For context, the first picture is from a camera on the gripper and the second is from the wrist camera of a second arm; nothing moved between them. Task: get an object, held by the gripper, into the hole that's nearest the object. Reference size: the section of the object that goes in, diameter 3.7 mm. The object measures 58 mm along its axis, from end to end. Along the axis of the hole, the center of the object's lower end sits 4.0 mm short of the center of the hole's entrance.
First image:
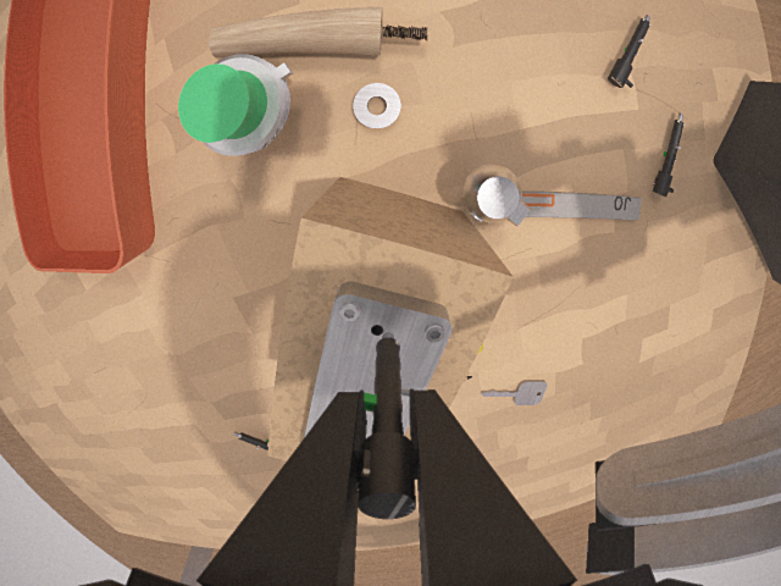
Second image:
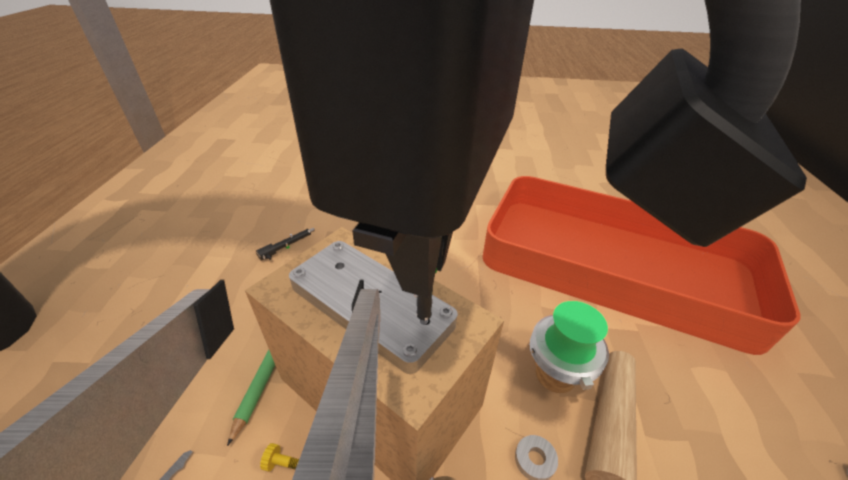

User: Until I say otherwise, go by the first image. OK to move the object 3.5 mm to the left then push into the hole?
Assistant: Yes. It's already straight, so go ahead.
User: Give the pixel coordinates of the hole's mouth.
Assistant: [377, 330]
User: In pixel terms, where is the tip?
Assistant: [388, 336]
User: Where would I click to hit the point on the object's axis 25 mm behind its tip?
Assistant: [387, 391]
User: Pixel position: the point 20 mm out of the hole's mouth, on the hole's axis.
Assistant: [374, 369]
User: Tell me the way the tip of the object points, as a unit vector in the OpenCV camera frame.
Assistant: [0.00, -0.45, 0.89]
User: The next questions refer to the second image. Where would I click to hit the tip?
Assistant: [423, 321]
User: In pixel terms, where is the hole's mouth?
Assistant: [426, 321]
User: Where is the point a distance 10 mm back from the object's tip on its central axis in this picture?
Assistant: [424, 308]
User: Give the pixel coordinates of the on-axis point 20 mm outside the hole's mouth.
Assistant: [427, 293]
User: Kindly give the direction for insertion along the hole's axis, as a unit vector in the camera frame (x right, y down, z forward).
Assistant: [-0.02, 0.75, 0.66]
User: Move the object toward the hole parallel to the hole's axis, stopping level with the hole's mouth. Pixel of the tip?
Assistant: [423, 326]
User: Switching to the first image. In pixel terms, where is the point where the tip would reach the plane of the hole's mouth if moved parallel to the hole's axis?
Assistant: [388, 330]
